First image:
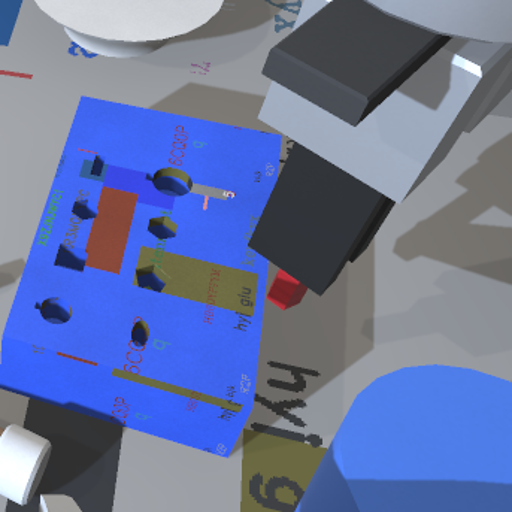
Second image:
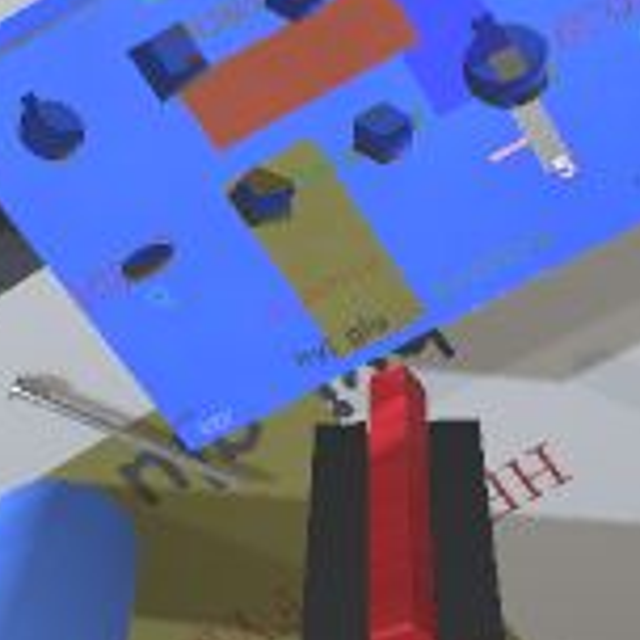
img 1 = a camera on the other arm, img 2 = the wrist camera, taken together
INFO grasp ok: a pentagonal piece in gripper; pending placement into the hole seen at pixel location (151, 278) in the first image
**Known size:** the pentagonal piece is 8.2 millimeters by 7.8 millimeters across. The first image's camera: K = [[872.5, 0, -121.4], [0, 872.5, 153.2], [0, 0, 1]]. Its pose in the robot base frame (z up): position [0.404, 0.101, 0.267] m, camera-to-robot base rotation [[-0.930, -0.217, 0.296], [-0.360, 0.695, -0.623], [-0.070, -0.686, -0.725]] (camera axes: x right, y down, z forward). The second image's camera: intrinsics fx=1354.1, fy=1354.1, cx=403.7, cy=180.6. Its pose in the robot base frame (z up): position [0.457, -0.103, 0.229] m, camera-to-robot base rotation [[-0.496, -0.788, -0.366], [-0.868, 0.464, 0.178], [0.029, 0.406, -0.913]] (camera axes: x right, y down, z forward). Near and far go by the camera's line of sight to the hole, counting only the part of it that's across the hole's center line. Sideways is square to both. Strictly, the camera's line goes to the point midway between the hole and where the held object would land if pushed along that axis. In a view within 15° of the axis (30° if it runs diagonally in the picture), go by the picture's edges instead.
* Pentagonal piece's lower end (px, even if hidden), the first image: (281, 297)
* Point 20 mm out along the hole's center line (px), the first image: (164, 233)
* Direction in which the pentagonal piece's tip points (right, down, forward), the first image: [0.05, 0.66, 0.75]
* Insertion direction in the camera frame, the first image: [0.07, 0.69, 0.72]
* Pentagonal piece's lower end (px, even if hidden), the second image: (395, 387)
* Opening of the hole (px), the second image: (263, 199)
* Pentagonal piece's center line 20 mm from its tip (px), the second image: (397, 478)
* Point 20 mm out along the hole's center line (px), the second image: (252, 268)
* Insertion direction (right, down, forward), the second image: [-0.03, -0.41, 0.91]
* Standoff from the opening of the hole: 3.8 mm
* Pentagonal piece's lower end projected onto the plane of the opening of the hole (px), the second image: (394, 372)
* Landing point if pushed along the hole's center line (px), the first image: (278, 305)
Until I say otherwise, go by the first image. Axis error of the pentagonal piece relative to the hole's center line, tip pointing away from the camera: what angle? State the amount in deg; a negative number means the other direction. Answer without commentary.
1
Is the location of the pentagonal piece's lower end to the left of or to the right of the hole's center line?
Right
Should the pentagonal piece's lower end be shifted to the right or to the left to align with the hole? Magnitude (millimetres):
32.0 mm left
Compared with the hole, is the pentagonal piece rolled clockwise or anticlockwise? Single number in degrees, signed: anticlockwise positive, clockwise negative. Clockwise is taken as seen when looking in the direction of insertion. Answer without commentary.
-29
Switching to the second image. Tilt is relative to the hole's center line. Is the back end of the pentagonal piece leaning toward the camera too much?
No
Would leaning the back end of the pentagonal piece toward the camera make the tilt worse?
No
